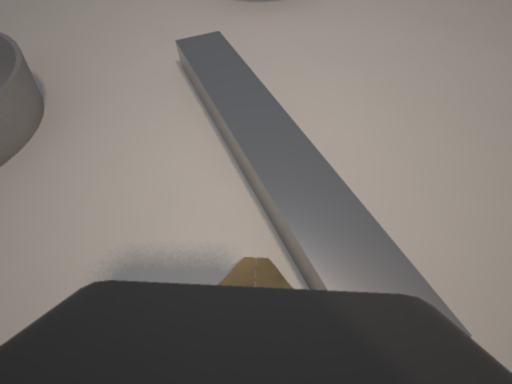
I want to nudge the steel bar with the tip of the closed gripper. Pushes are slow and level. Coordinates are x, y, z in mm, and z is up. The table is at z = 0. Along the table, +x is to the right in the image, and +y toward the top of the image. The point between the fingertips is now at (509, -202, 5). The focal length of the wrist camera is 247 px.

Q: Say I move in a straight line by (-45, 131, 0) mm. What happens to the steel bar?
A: It slides along with almost no turn.
